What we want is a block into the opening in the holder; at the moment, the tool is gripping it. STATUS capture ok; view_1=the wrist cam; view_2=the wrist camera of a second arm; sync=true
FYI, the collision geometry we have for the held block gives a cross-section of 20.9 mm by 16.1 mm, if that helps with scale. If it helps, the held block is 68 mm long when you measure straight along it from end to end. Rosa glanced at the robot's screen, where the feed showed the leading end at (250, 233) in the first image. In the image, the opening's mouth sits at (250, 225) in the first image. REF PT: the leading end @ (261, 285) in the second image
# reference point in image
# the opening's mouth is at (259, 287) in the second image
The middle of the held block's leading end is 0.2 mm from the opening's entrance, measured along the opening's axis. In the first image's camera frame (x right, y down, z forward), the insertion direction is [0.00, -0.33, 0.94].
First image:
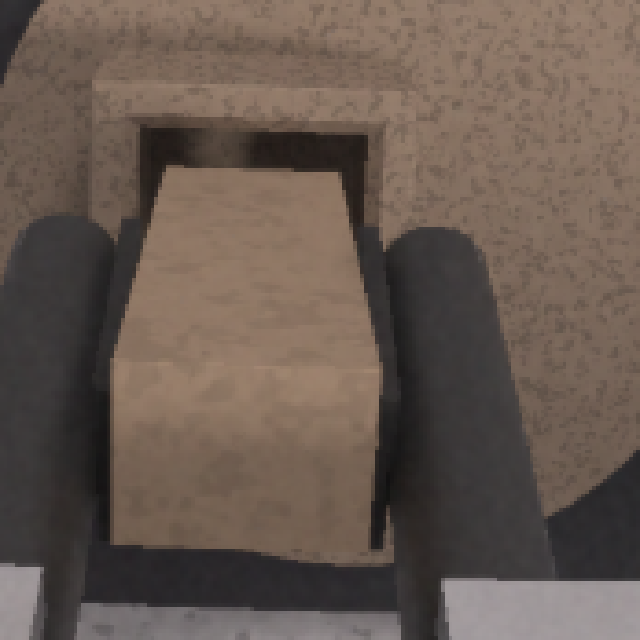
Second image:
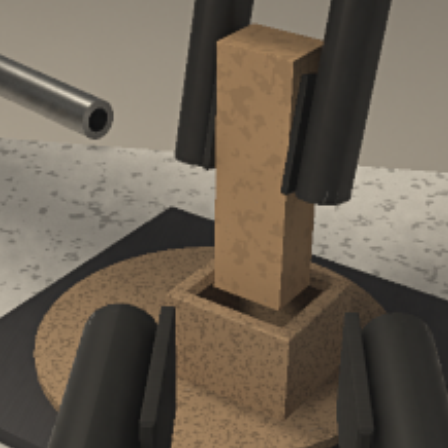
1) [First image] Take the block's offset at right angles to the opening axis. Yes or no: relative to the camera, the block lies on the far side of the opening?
Yes
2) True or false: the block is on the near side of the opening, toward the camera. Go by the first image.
False
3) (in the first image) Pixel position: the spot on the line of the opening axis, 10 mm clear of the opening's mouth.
(250, 247)
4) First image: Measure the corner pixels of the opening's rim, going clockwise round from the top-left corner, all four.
(137, 129), (369, 137), (359, 318), (135, 310)
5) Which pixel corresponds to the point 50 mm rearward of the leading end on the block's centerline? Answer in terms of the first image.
(246, 378)
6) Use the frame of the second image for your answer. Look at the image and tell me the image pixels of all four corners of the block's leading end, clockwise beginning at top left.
(214, 286), (245, 262), (309, 284), (279, 311)
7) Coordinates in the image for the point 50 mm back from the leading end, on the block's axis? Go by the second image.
(269, 115)
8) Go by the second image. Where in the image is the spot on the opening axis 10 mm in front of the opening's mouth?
(261, 256)
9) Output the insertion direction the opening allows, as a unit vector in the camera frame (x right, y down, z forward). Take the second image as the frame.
[-0.04, 0.79, 0.61]
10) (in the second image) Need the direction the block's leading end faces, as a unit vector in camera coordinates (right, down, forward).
[-0.04, 0.79, 0.61]
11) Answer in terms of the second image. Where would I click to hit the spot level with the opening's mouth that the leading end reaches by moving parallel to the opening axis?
(261, 286)
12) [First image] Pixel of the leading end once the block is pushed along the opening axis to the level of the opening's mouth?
(250, 232)
